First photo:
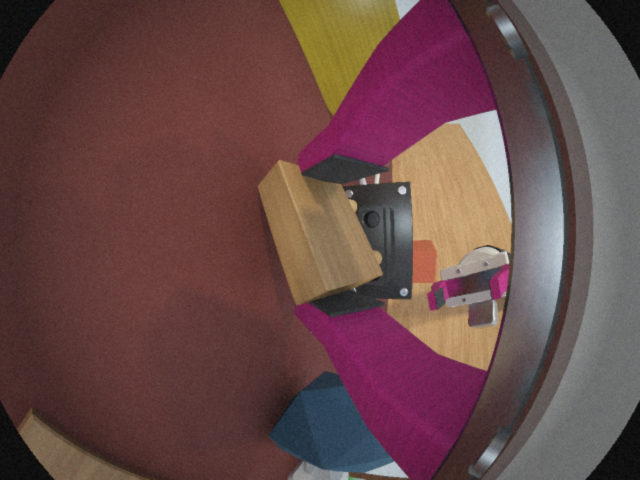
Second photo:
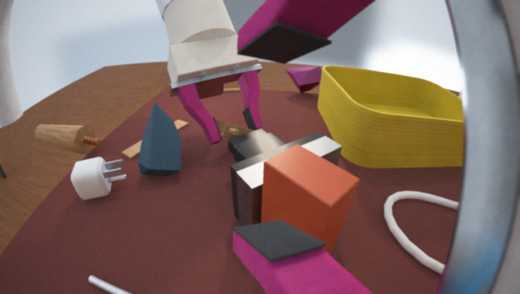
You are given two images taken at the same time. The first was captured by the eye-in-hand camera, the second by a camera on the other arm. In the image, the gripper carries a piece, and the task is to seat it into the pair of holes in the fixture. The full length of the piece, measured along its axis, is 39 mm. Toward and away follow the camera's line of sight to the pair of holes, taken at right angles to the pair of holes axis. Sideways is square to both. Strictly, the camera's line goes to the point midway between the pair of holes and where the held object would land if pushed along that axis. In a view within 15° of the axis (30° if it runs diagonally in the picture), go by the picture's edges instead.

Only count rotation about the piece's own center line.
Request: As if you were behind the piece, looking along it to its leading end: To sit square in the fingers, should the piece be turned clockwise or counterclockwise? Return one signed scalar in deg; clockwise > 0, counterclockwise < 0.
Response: 30.1
